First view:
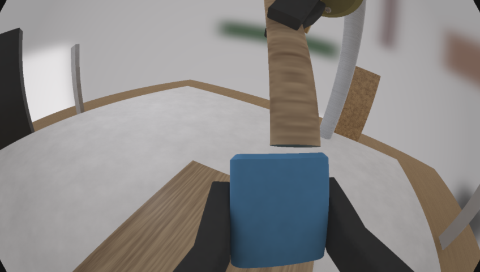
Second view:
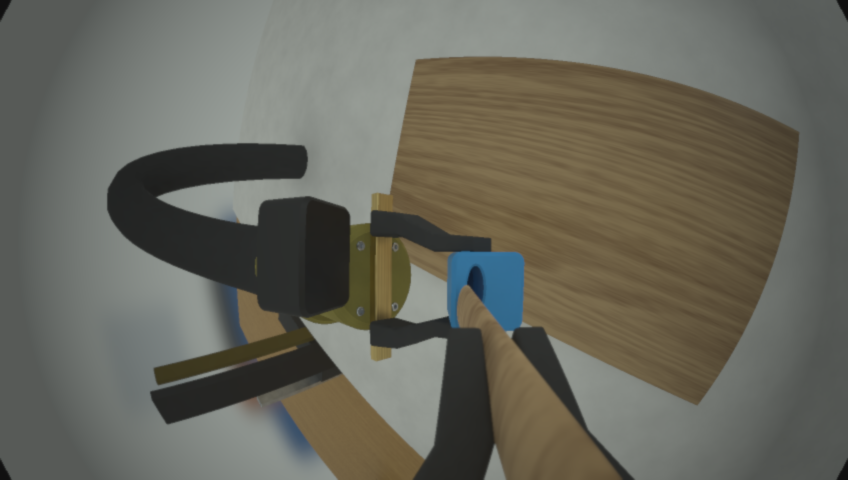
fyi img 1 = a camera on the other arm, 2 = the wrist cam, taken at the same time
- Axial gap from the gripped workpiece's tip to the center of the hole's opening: 2.4 mm

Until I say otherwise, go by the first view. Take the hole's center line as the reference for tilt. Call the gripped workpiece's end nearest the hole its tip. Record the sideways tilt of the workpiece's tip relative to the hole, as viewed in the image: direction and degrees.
Left, 2°

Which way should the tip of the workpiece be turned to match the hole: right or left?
Right
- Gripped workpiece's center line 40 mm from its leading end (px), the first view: [287, 40]
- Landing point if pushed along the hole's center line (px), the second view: [464, 306]
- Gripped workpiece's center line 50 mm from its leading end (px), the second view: [494, 369]

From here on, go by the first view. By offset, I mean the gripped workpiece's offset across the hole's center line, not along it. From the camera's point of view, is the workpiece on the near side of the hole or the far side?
The near side.

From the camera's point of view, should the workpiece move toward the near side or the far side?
Toward the far side.
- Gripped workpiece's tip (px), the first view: [296, 146]
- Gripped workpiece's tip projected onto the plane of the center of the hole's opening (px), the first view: [296, 154]

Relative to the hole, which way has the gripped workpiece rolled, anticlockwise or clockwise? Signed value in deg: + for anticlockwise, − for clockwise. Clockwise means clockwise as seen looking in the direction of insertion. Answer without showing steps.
-1
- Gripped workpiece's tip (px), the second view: [465, 308]

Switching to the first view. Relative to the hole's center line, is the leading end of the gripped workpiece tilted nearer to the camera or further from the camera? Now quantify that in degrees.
Nearer, 1°
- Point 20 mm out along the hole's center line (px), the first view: [270, 95]
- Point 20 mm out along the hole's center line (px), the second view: [485, 297]
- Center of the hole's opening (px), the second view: [475, 289]
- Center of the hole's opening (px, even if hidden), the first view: [273, 155]

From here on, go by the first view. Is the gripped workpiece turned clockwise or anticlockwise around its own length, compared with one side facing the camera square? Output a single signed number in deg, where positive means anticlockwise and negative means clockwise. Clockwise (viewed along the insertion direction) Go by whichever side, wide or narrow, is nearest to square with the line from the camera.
18

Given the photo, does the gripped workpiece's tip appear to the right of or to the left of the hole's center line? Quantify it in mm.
Right, 6.9 mm

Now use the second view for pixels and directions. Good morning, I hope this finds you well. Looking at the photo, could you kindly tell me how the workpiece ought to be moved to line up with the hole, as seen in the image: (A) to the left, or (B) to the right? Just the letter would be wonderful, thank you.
B

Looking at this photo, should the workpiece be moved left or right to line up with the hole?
It should be moved right.
